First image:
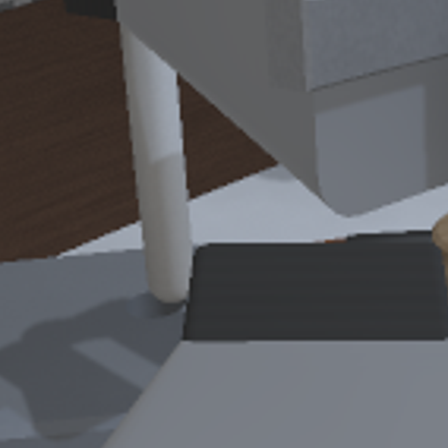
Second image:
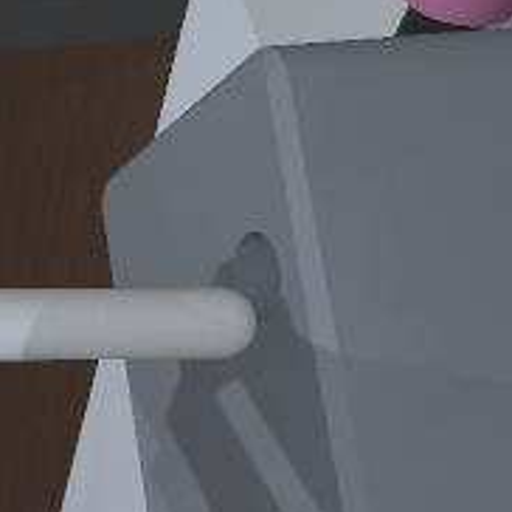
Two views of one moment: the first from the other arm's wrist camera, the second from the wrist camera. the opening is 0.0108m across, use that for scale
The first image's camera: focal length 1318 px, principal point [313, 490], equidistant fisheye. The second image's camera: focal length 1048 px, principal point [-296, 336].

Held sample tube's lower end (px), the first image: [173, 300]
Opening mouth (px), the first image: [155, 303]
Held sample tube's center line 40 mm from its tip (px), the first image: [150, 73]
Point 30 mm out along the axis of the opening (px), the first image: [137, 145]
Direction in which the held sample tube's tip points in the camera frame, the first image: [0.05, 0.85, 0.52]
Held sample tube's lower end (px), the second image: [251, 322]
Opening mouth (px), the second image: [255, 276]
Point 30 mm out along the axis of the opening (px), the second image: [5, 295]
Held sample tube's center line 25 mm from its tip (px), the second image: [34, 324]
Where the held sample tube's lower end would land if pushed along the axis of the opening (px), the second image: [280, 320]
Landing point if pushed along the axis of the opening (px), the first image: [175, 317]
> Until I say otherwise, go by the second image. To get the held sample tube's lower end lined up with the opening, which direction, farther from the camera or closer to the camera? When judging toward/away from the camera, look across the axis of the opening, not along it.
Farther
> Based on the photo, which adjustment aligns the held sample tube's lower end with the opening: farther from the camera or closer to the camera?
Farther
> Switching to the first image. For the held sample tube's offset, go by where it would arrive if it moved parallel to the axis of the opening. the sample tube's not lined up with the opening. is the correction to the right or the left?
to the left
